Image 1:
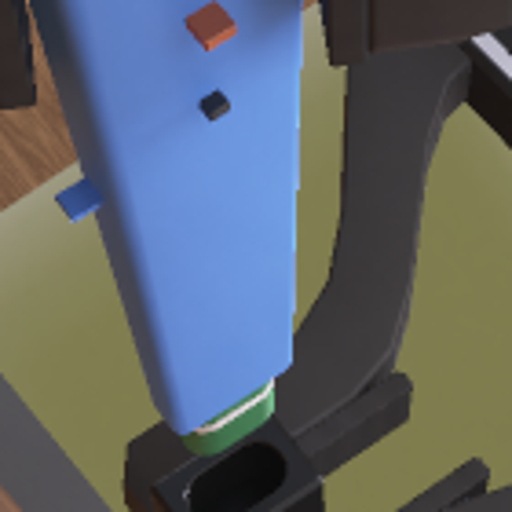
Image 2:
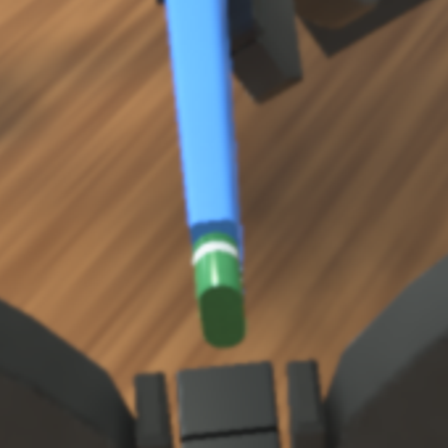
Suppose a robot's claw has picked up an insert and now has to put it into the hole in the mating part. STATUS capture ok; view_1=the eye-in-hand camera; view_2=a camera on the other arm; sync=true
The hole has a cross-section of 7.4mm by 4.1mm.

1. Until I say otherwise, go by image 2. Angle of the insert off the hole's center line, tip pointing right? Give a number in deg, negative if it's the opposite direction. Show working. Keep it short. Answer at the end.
Tip at (222, 317)
30 mm back along its center line: (202, 76)
If it were straight, that would be at (202, 76)
The difference has a component of 0.1 px left
At about 11.66 px/mm, that's 0.1 / 11.66 = 0.0 mm
Its back end leans asin(0.0 / 30) = 0° that way
So: 0
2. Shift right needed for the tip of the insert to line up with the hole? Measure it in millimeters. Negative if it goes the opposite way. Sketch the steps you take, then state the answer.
Tip at (222, 317), hole at (230, 412)
Gap along the axis ≈ 10.1 mm
Pushed straight in, it lands at (230, 412)
Its miss has a component of 0.2 px left
Scale that way ≈ 13.7 px/mm
Offset = 0.2 / 13.7 = 0.0 mm
So: 0.0
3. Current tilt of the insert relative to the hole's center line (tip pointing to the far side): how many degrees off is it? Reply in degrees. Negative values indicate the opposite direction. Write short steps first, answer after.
Tip at (222, 317)
30 mm back along its center line: (202, 76)
If it were straight, that would be at (202, 76)
The difference has a component of 0.7 px to the near side
At about 10.13 px/mm, that's 0.7 / 10.13 = 0.1 mm
Its back end leans asin(0.1 / 30) = 0° that way
So: 0
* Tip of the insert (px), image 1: (227, 419)
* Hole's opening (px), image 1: (236, 482)
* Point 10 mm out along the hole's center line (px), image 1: (227, 419)
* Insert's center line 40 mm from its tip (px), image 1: (184, 89)
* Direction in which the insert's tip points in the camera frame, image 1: [0.05, 0.52, 0.85]
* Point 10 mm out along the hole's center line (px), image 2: (222, 318)
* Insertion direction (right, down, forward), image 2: [0.09, 0.81, -0.58]
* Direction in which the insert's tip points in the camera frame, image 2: [0.09, 0.81, -0.58]
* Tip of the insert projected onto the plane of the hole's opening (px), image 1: (236, 482)
